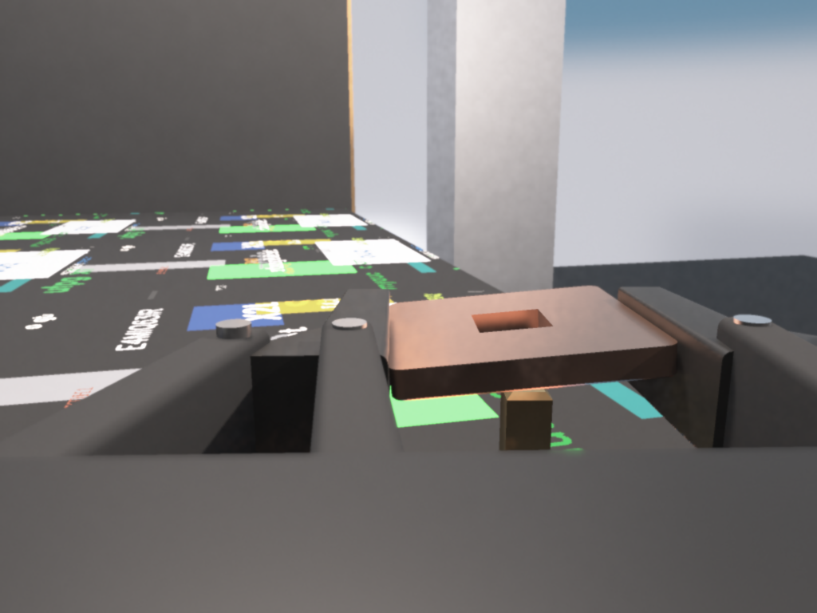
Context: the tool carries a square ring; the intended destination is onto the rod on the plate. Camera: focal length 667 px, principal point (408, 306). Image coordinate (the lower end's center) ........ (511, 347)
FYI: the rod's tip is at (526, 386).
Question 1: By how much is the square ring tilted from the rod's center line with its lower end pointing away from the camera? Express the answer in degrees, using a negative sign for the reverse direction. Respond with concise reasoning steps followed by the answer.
If it were straight, the square ring would be seen about 74° from end-on
It's seen about 72° from end-on
Its rear end leans 74 - 72 = 2° closer to the camera, so its lower end points farther from the camera
So: 2
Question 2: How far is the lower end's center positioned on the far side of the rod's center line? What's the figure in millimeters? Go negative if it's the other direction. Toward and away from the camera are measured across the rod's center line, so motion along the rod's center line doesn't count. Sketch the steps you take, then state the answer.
Lower end at (511, 347), rod at (526, 386)
Gap along the axis ≈ 8.0 mm
Pushed straight on, it lands at (510, 389)
Its miss has a component of 4.3 px closer to the camera
Scale that way ≈ 1.87 px/mm
Offset = 4.3 / 1.87 = 2.3 mm
So: -2.3
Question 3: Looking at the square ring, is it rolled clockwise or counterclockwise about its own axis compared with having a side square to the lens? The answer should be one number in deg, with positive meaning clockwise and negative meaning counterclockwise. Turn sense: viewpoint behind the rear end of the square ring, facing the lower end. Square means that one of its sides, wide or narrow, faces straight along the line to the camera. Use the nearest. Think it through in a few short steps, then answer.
Across its lower end, its midline runs from (391, 358) to (631, 336)
Square to the camera, that would run from (393, 352) to (636, 342)
So it's rolled about 9° counterclockwise
So: -9
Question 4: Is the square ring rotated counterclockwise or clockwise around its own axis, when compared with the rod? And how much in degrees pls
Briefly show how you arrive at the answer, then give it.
Across its lower end, its midline runs from (391, 358) to (631, 336)
Matched to the rod, that would run from (391, 357) to (632, 337)
So it's rolled about 2° counterclockwise
So: 2° counterclockwise
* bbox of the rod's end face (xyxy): [507, 380, 545, 391]
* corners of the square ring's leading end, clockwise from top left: (392, 326), (595, 308), (682, 376), (391, 403)
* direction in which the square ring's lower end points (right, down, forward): [0.09, 0.97, 0.23]
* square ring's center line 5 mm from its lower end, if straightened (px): (512, 320)
